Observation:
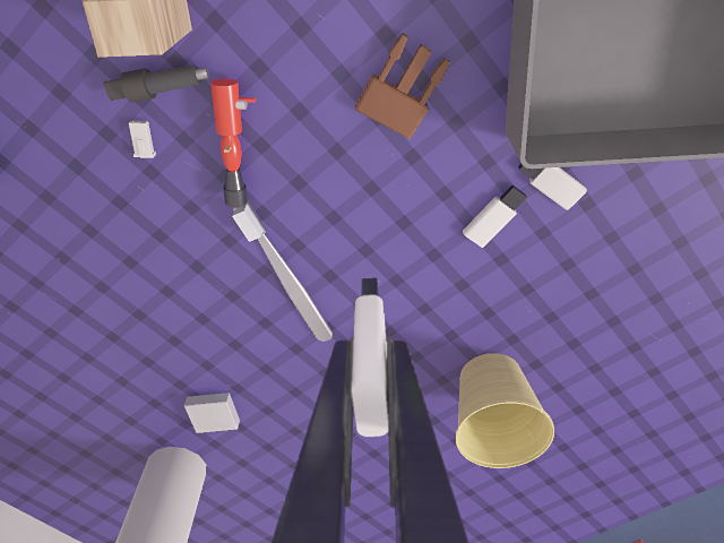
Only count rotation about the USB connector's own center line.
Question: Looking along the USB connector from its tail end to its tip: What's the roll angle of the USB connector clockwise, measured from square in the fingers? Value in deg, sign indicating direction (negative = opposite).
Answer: -5

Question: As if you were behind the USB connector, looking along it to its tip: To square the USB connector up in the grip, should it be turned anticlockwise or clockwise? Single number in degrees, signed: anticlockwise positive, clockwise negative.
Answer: -5

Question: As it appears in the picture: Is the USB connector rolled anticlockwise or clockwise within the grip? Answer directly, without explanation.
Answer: Anticlockwise

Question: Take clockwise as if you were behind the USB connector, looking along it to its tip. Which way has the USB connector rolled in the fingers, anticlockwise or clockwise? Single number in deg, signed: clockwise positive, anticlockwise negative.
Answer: -5
